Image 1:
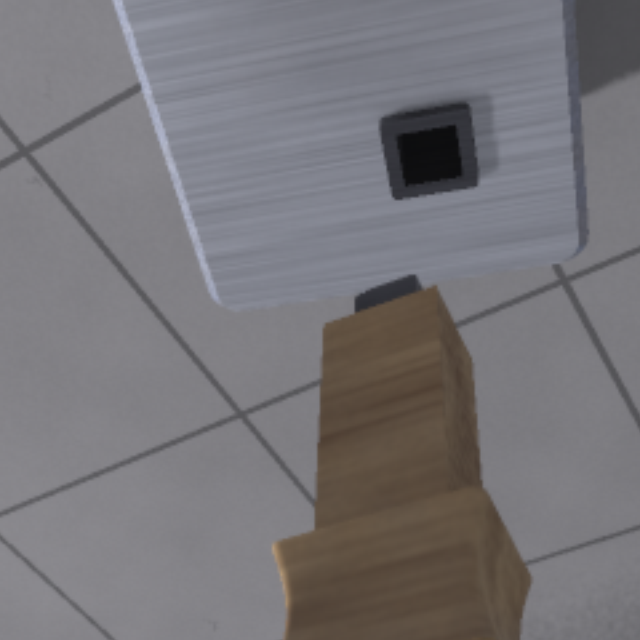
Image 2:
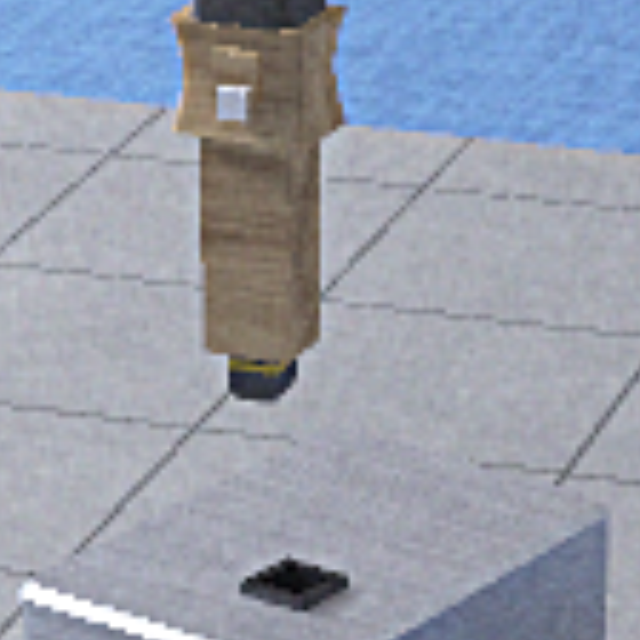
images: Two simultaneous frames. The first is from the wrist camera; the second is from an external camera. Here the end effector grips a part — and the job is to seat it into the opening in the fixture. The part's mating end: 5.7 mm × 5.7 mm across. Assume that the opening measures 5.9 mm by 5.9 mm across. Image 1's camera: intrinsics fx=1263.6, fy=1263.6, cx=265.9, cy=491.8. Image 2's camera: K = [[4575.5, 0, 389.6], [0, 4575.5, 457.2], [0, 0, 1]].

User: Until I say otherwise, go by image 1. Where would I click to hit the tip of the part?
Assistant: [397, 300]
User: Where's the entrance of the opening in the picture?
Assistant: [429, 156]
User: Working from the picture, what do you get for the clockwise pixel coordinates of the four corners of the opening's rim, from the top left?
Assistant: [395, 135], [456, 124], [463, 176], [404, 186]
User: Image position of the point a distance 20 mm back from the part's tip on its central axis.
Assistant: [400, 459]
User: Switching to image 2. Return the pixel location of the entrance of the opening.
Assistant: [294, 579]
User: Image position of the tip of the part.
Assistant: [262, 394]
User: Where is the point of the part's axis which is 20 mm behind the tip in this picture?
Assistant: [260, 220]
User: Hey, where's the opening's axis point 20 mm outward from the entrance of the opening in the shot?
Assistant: [293, 410]
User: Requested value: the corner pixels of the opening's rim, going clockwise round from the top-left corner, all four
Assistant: [256, 582], [289, 564], [331, 577], [299, 595]
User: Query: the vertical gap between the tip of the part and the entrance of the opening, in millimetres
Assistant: 21 mm
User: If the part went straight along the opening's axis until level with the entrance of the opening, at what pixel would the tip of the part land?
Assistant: [264, 574]
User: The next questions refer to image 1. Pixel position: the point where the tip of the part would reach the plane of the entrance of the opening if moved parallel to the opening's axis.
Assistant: [395, 168]
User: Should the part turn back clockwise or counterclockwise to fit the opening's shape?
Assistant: clockwise
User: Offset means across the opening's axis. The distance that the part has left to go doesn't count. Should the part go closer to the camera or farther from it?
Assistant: Closer
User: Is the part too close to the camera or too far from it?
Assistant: Too far
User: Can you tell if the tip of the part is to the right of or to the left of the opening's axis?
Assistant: Left
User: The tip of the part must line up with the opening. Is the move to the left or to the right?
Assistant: Right
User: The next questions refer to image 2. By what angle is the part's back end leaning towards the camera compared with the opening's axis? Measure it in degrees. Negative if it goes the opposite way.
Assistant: 0
